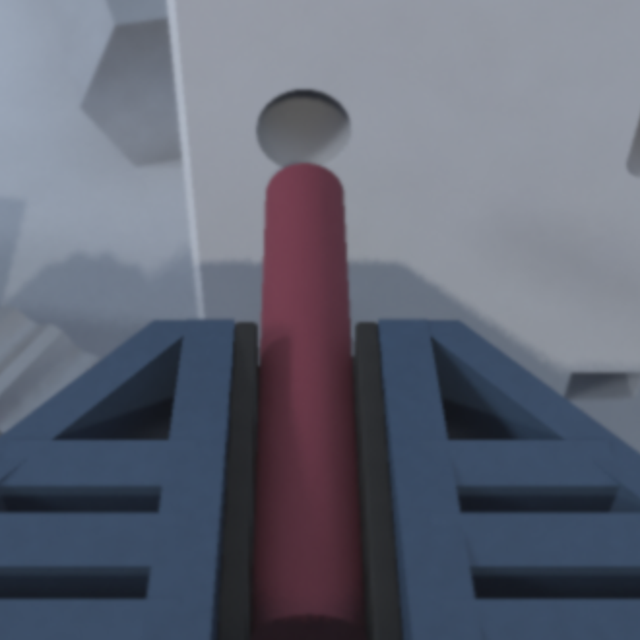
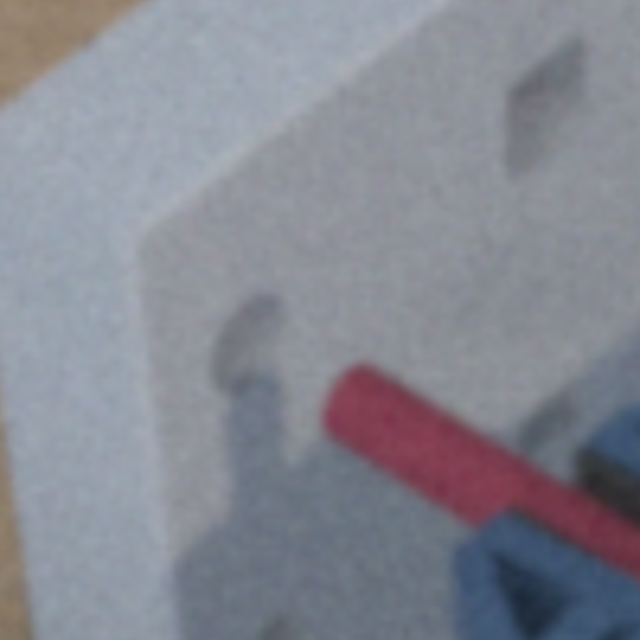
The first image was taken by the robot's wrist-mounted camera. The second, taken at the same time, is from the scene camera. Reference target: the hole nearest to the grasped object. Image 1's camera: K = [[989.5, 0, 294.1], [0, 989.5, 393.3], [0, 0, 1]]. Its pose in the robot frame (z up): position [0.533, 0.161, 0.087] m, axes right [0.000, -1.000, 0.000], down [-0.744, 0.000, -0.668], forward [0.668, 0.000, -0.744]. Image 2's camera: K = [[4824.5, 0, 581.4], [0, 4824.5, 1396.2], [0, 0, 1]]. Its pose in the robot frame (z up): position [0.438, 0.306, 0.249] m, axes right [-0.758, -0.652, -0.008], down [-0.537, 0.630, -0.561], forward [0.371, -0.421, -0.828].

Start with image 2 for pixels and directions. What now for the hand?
It's lined up and straight, so guide it straight in.
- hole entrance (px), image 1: [303, 131]
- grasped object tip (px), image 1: [304, 196]
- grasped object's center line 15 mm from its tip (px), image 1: [306, 369]
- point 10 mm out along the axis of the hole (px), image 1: [304, 222]
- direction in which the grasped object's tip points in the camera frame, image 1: [0.00, -0.75, 0.67]
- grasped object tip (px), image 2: [349, 400]
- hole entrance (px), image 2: [248, 344]
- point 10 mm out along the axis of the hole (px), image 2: [374, 422]
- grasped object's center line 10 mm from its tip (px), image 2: [477, 480]
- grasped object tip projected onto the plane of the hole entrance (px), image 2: [248, 337]
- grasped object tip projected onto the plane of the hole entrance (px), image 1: [304, 124]
